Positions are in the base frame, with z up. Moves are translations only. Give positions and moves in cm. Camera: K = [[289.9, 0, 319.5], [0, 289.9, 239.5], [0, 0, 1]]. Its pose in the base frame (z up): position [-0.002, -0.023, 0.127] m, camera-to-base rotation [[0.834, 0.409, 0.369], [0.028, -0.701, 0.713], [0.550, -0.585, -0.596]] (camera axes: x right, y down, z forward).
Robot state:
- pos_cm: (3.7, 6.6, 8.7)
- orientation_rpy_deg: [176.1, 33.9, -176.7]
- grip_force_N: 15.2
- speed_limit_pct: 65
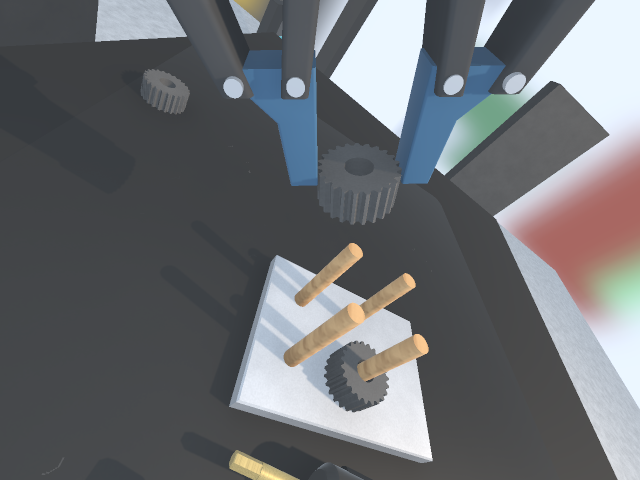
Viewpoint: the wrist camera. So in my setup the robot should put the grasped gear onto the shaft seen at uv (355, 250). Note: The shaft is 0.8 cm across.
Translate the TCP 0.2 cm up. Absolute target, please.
(3.7, 6.6, 8.9)

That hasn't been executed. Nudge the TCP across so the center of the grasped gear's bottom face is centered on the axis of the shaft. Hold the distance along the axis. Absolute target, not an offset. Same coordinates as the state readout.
(5.5, 6.5, 8.7)
